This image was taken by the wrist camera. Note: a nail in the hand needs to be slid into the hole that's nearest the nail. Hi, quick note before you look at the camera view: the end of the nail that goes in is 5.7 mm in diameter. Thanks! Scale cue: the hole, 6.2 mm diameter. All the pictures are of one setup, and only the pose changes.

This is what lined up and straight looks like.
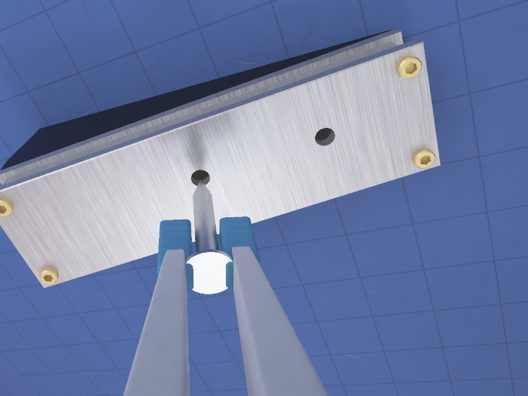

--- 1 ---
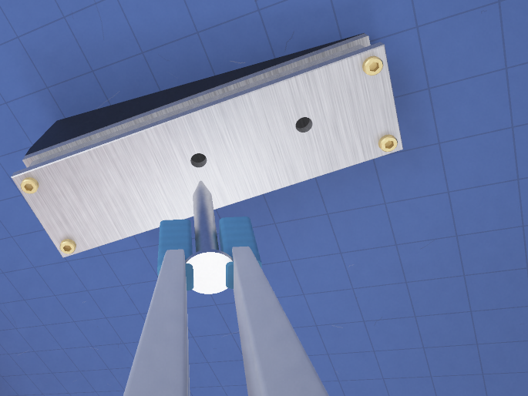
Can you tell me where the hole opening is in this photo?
(198, 160)
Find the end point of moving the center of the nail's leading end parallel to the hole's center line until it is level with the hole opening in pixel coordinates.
(197, 145)
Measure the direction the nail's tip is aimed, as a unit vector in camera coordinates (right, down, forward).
[-0.01, -0.42, 0.91]

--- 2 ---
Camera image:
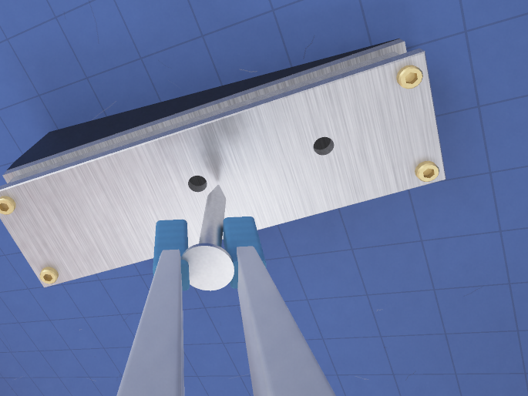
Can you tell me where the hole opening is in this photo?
(197, 183)
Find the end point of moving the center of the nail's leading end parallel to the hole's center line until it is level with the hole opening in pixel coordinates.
(218, 183)
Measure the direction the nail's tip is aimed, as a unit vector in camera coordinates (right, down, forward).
[0.14, -0.35, 0.92]

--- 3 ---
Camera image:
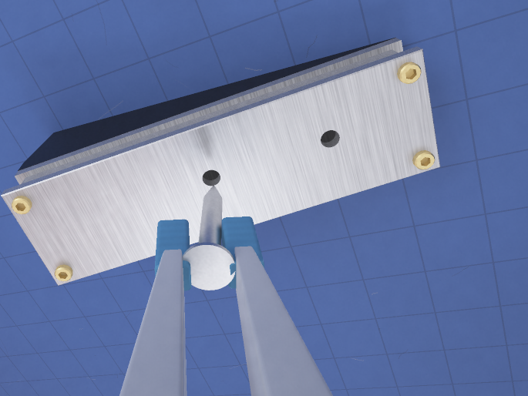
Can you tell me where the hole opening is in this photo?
(211, 178)
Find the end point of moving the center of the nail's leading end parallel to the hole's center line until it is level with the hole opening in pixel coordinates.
(212, 174)
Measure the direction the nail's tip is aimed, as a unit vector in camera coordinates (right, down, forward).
[0.10, -0.34, 0.93]

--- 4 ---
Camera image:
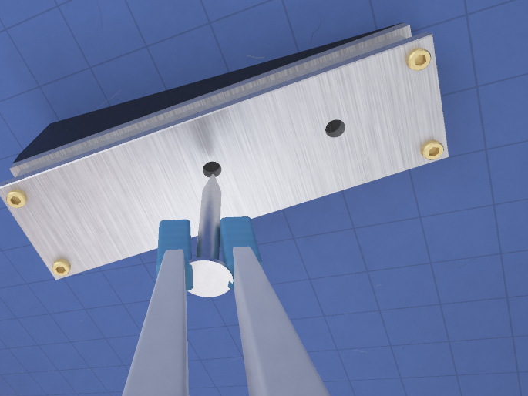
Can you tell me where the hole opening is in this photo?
(212, 169)
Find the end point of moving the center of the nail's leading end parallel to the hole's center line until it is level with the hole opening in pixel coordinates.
(211, 166)
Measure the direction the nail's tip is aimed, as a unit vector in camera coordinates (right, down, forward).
[0.10, -0.52, 0.85]

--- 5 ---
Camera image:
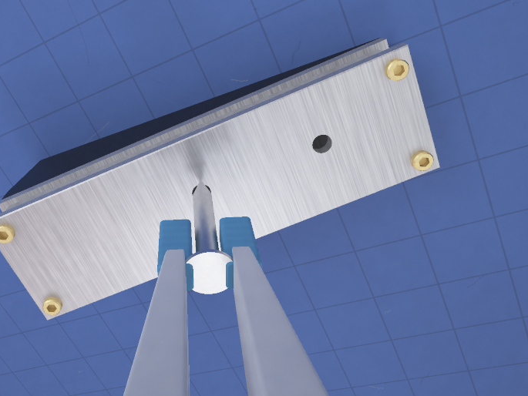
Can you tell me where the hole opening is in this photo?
(201, 193)
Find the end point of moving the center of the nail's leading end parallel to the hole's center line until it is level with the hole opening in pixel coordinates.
(200, 180)
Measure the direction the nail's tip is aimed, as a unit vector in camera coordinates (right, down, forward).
[-0.01, -0.42, 0.91]
